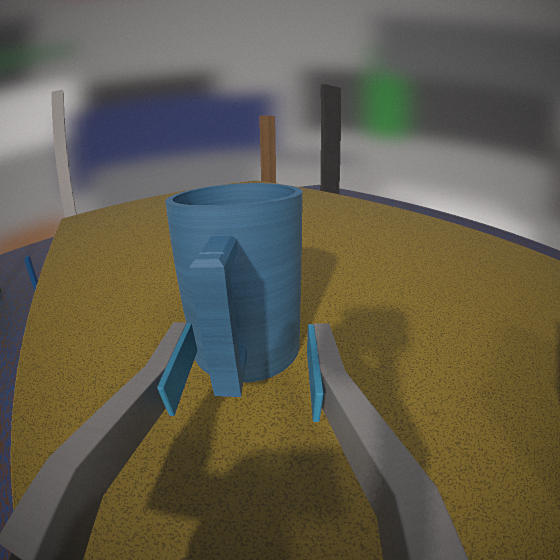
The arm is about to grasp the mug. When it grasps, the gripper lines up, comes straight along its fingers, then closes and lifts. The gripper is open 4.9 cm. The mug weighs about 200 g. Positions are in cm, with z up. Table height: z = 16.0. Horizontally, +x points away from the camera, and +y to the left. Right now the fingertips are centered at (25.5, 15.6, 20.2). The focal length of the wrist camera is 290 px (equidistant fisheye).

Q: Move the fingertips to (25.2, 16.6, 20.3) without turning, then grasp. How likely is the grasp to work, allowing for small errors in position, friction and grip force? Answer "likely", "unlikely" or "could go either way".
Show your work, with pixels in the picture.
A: Open fingertips: (173, 338) and (284, 341)
Their height above the table: 4.3 cm
Way in: clear.
The fingers overlap it by 1.2 cm from their tips.
Width at the pads: 1.1 cm
Once gripped, the pads press on it head-on.
Weight: about 200 g
Center of mass: (238, 291)
The pads can hold that.
Answer: likely
